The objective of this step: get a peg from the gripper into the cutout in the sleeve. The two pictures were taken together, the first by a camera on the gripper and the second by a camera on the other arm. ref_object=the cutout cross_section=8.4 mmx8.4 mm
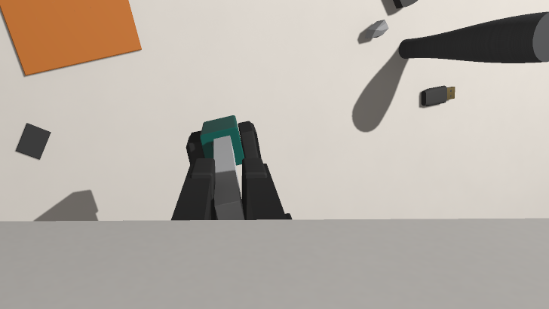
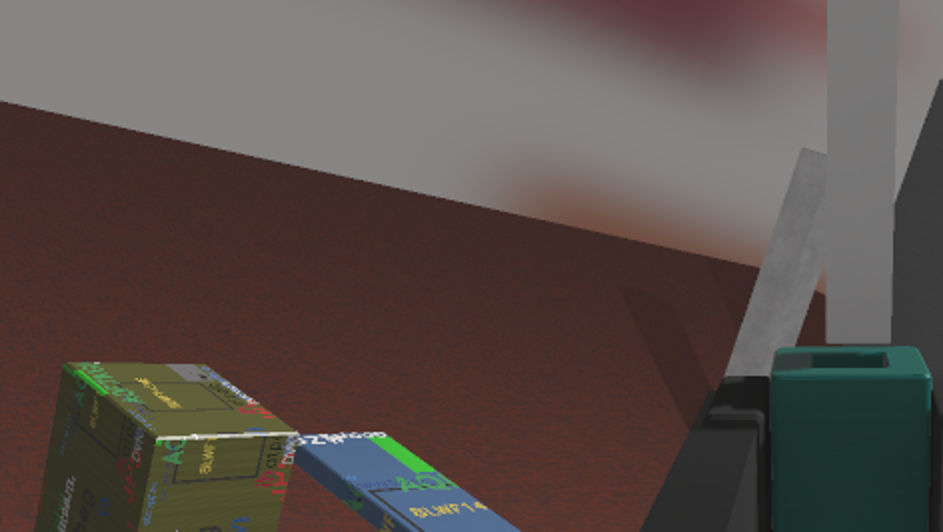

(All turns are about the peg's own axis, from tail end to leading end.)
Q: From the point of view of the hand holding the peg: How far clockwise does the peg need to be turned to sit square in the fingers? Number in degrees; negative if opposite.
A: 12
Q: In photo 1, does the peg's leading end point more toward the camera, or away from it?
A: away
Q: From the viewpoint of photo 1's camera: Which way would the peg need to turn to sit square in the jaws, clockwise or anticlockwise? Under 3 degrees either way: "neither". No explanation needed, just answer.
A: clockwise
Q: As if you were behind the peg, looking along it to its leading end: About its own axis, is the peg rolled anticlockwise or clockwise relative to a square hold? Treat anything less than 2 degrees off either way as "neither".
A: anticlockwise
